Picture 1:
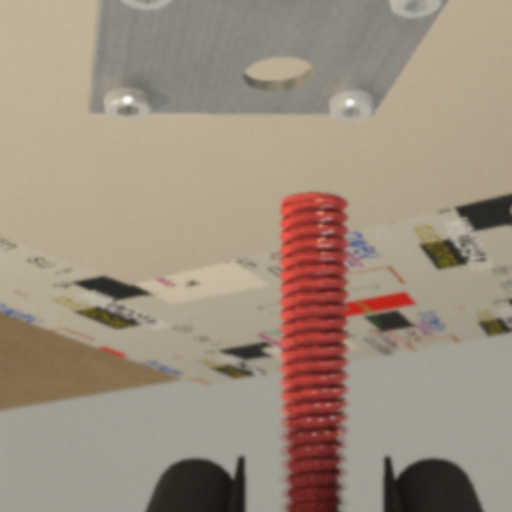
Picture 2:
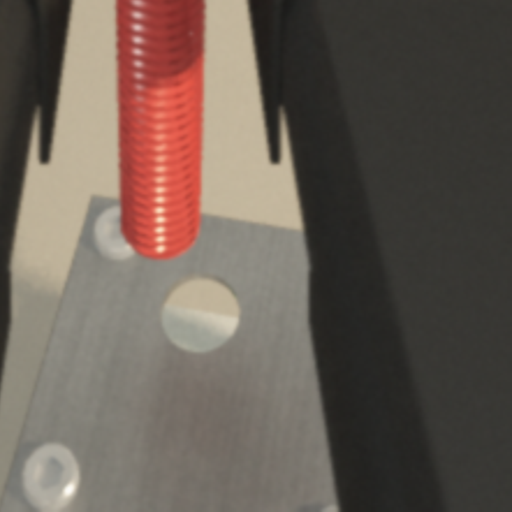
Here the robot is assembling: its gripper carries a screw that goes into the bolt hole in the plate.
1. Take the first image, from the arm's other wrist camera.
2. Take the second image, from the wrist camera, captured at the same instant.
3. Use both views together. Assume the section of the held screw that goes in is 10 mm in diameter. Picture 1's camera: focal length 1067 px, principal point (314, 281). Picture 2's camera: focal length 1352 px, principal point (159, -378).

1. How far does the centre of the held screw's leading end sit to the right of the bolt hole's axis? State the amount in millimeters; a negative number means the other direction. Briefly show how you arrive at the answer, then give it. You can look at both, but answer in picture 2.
Tip at (160, 225), bolt hole at (199, 311)
Gap along the axis ≈ 19.9 mm
Pushed straight in, it lands at (176, 307)
Its miss has a component of 22.3 px left
Scale that way ≈ 7.63 px/mm
Offset = 22.3 / 7.63 = 2.9 mm
=> -2.9

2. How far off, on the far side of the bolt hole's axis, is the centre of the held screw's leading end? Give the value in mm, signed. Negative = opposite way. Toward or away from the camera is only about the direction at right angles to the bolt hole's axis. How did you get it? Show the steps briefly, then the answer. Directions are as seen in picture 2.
Picture 2: tip at (160, 225), bolt hole at (199, 311)
Picture 1: tip at (314, 201), bolt hole at (278, 74)
Let g be the gap along the axis, d the offset away from picture 2's camera, and s the offset to the right in picture 2
s ≈ -2.9 mm
In picture 2 it looks 10.2 mm out along the axis: 0.46 g + 0.89 d + 0.01 s = 10.2
In picture 1 it looks 18.0 mm out along the axis: 0.89 g + 0.45 d + 0.07 s = 18.0
Solving: g = 19.8 mm, d = 1.2 mm
=> 1.2

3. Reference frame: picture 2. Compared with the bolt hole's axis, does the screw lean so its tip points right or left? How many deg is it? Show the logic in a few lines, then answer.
Tip at (160, 225)
30 mm back along its center line: (160, 58)
If it were straight, that would be at (131, 77)
The difference has a component of 32.0 px right
At about 9.04 px/mm, that's 32.0 / 9.04 = 3.5 mm
Its rear end leans asin(3.5 / 30) = 7° that way, so its tip points left
=> left, 7 deg

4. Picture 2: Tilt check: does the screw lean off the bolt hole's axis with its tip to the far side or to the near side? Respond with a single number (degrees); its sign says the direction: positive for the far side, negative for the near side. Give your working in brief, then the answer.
Tip at (160, 225)
30 mm back along its center line: (160, 58)
If it were straight, that would be at (131, 77)
The difference has a component of 14.1 px to the far side
At about 7.63 px/mm, that's 14.1 / 7.63 = 1.8 mm
Its rear end leans asin(1.8 / 30) = 3° that way, so its tip points to the near side
=> -3
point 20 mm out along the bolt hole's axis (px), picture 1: (292, 202)
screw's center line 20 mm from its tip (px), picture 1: (314, 340)
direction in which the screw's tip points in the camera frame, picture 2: [0.00, 0.85, 0.52]
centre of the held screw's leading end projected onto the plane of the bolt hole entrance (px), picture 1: (299, 74)

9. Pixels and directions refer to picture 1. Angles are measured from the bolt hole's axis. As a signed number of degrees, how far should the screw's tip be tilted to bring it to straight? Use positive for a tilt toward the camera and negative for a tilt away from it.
-4°

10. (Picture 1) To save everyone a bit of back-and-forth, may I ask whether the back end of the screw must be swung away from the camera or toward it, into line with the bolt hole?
Toward

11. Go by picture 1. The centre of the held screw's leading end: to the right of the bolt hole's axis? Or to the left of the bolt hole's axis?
right

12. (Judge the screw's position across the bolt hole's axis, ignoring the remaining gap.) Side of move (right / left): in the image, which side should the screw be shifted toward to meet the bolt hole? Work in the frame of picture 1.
Left
